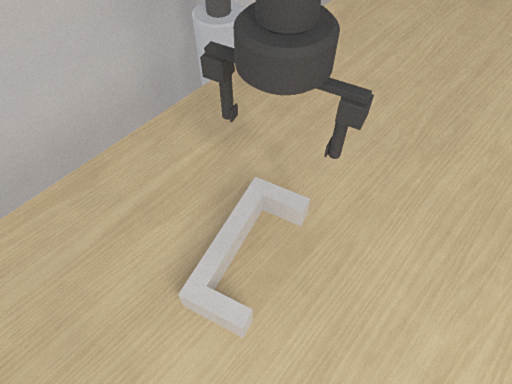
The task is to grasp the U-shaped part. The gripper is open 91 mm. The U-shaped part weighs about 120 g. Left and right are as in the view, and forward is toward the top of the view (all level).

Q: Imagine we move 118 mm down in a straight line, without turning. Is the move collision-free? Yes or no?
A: No
